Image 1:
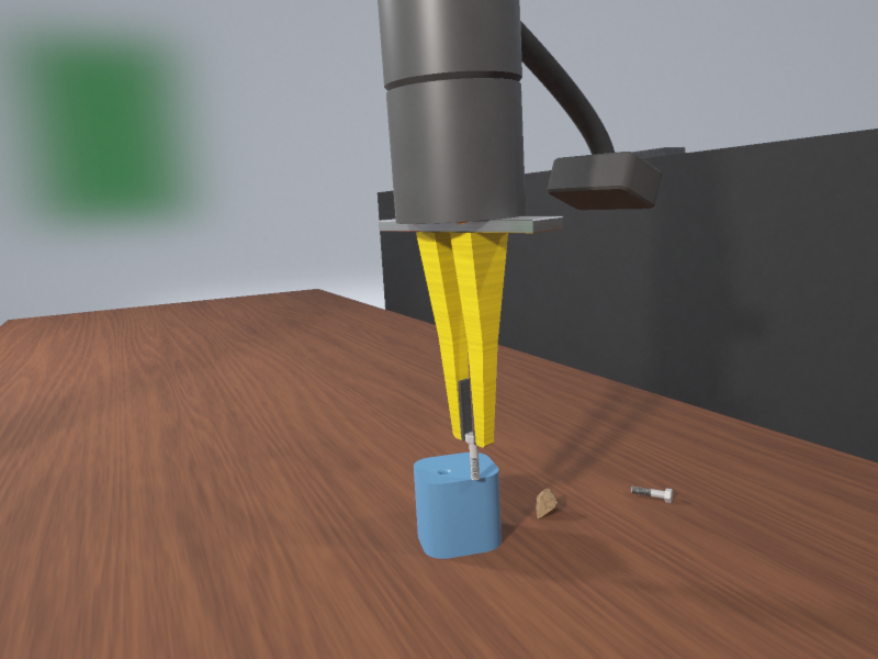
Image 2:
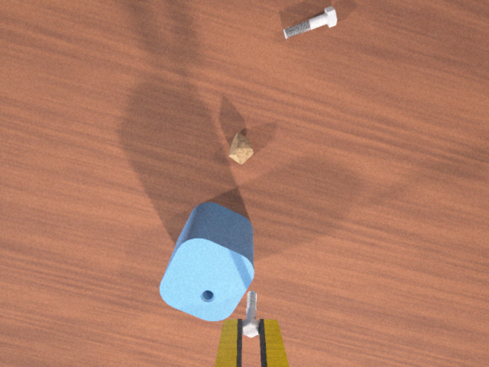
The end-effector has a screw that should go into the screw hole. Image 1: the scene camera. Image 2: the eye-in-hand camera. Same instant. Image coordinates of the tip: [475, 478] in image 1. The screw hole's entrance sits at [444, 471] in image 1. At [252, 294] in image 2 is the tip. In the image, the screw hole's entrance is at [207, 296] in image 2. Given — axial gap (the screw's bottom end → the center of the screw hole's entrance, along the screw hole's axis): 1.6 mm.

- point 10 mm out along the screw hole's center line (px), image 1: [443, 455]
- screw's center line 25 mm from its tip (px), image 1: [472, 435]
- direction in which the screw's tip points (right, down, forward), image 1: [0.07, 0.99, 0.15]
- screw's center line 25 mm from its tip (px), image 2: [250, 329]
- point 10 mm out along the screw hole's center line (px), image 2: [205, 309]
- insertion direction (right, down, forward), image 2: [0.02, -0.36, 0.93]
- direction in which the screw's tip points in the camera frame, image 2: [0.05, -0.36, 0.93]
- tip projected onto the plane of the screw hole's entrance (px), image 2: [252, 292]
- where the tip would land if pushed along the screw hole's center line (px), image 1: [475, 481]
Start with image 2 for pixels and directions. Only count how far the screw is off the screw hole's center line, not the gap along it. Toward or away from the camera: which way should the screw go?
Away from the camera
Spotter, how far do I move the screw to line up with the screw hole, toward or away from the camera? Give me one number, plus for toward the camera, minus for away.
-5.0 mm
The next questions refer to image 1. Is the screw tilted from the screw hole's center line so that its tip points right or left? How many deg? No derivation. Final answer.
right, 1 deg
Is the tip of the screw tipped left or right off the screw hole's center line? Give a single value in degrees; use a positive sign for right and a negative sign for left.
+1
